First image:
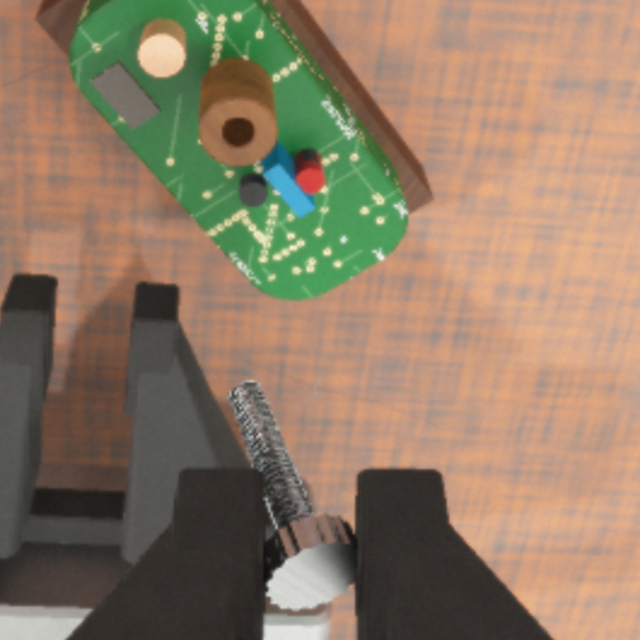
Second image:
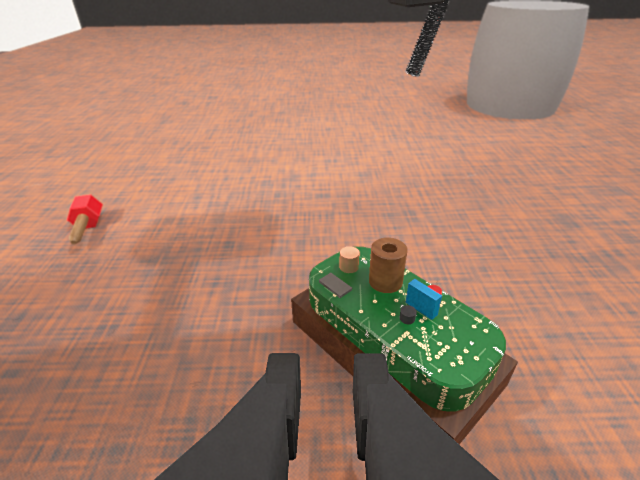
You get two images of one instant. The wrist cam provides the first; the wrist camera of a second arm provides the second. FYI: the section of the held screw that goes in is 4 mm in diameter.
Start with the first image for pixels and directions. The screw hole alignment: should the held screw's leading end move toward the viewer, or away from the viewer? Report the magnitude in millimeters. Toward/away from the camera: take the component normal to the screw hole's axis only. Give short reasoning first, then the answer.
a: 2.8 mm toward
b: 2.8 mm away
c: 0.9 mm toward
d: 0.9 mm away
The first image: tip at (245, 391), screw hole at (238, 133)
The second image: tip at (412, 73), screw hole at (389, 247)
Let g be the gap along the axis, d the offset away from the first image's camera, and s the offset to the right in the first image
s ≈ -0.1 mm
In the first image it looks 28.3 mm out along the axis: 0.46 g + 0.89 d = 28.3
In the second image it looks 43.2 mm out along the axis: 0.8 g - 0.57 d + 0.2 s = 43.2
Solving: g = 56.0 mm, d = 2.8 mm
=> a
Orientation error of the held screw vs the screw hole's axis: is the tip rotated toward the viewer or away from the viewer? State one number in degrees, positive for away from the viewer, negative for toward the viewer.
-6
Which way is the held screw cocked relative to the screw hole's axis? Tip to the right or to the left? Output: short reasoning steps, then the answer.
Tip at (245, 391)
20 mm back along its center line: (303, 544)
If it were straight, that would be at (249, 537)
The difference has a component of 54.6 px to the right
At about 10.72 px/mm, that's 54.6 / 10.72 = 5.1 mm
Its back end leans asin(5.1 / 20) = 15° that way, so its tip points to the left
=> left
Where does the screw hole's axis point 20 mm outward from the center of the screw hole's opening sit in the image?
(240, 200)
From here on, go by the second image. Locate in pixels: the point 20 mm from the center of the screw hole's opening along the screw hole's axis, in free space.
(395, 195)
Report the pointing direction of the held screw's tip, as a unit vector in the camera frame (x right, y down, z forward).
[-0.26, 0.74, 0.62]
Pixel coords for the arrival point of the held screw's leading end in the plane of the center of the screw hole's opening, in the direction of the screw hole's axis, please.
(391, 252)
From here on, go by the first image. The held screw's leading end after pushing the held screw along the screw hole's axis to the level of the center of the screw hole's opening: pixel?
(238, 149)
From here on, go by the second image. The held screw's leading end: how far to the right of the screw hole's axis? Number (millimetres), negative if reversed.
0.8
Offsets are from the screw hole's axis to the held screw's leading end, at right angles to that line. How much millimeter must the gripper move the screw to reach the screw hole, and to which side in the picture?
0.8 mm to the left
